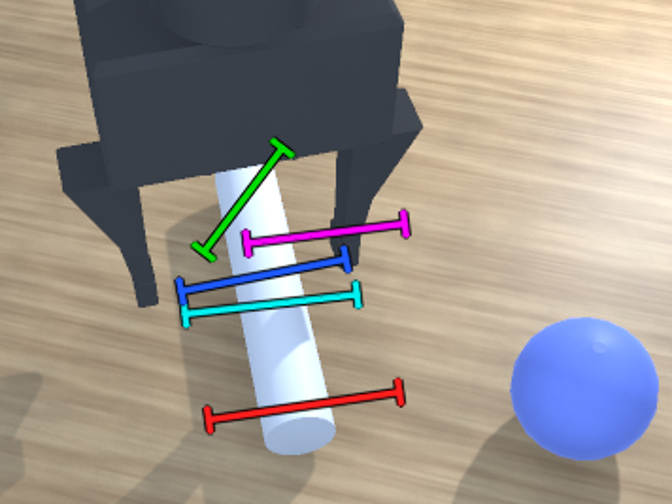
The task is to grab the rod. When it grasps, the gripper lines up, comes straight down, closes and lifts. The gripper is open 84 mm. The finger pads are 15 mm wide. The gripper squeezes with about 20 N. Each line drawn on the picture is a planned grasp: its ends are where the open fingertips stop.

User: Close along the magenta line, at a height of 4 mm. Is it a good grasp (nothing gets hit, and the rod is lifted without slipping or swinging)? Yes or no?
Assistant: No
